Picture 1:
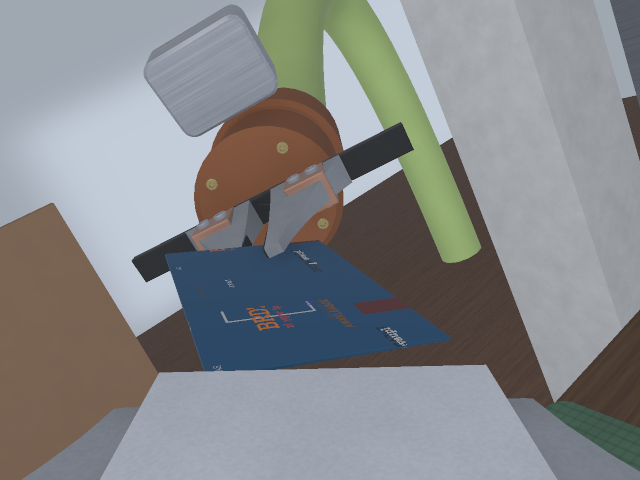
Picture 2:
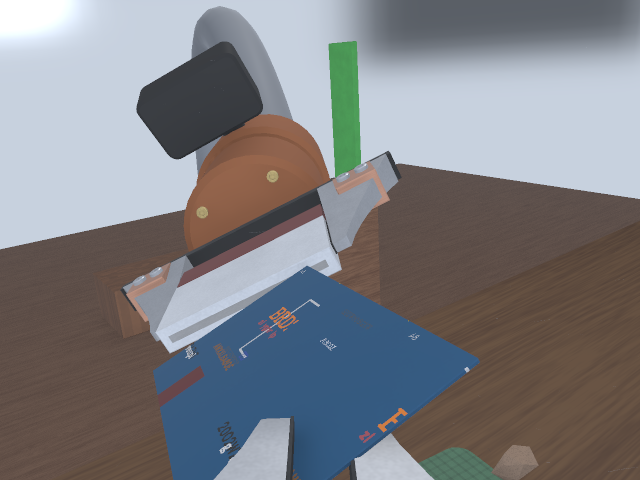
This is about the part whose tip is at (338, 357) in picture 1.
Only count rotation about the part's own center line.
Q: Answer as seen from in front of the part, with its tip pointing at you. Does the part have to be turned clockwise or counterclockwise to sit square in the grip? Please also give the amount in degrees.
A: 29° counterclockwise
